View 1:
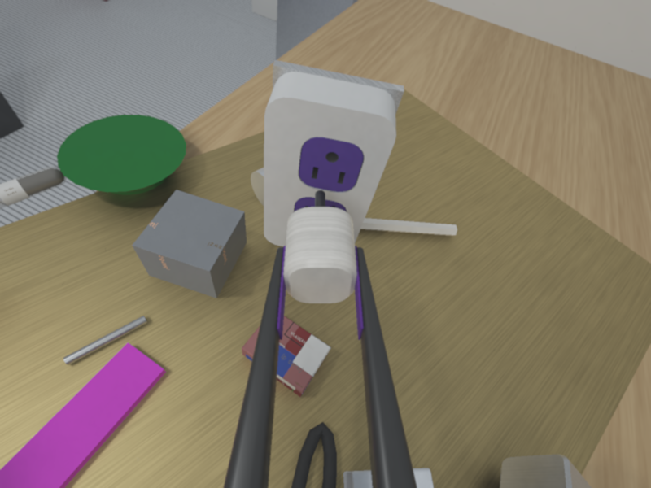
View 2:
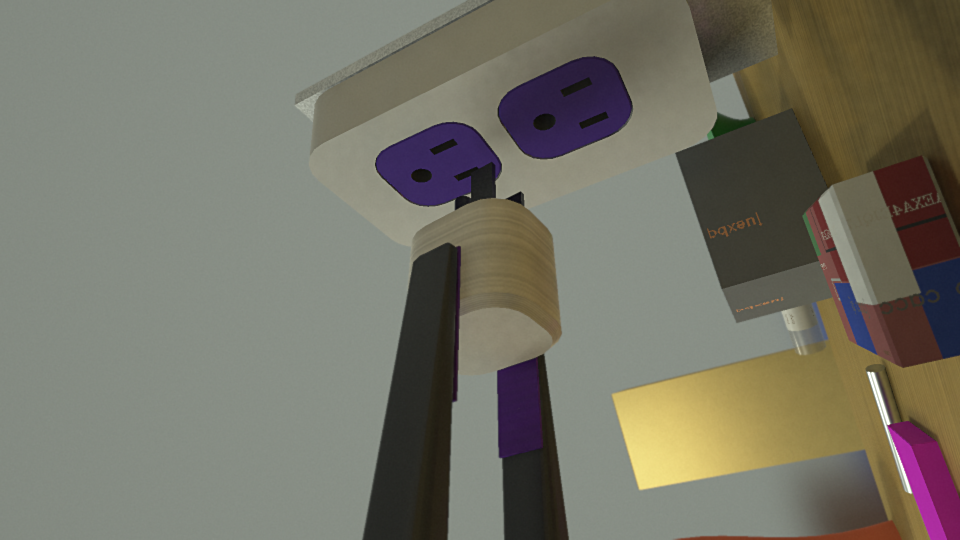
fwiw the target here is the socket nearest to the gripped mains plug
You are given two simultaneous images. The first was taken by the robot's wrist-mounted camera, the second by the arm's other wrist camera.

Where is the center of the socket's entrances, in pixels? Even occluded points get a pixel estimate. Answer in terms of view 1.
(329, 167)
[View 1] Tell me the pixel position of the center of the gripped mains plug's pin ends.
(320, 202)
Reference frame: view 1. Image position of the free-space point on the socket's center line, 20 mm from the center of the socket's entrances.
(325, 198)
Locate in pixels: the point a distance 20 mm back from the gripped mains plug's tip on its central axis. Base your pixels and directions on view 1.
(320, 235)
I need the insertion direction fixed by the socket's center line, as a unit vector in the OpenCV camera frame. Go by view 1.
[0.11, -0.81, 0.58]
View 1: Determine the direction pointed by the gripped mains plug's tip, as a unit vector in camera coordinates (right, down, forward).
[0.00, -0.80, 0.60]
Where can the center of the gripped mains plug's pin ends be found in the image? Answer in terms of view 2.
(481, 191)
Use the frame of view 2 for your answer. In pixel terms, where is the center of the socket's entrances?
(439, 167)
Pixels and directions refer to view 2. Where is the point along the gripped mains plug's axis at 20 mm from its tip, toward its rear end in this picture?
(481, 252)
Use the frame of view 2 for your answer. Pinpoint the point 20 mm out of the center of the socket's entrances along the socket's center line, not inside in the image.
(443, 227)
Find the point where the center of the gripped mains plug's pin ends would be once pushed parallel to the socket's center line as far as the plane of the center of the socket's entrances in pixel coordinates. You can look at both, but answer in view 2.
(478, 155)
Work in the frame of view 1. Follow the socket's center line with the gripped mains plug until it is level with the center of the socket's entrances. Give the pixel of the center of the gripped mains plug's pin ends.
(323, 183)
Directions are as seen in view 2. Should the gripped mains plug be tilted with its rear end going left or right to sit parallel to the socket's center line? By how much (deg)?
4 deg right
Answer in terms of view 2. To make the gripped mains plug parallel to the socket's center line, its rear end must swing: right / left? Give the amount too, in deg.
4 deg right
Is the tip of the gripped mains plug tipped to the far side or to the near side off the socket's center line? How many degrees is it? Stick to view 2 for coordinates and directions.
5 deg to the far side
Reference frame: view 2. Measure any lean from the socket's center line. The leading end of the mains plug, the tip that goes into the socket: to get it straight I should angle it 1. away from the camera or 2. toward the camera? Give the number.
2
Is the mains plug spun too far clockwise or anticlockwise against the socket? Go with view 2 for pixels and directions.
anticlockwise
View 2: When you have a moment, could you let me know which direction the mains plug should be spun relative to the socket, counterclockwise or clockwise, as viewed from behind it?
Clockwise
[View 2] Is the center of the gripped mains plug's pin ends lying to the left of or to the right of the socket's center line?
right
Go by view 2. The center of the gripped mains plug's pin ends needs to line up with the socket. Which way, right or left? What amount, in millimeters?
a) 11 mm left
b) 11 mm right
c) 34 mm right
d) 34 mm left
a
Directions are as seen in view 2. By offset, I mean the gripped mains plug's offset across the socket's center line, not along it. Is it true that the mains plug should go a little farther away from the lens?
Yes
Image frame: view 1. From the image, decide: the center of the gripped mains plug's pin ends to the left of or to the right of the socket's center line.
left
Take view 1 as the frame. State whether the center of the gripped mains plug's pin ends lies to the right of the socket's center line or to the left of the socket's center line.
left
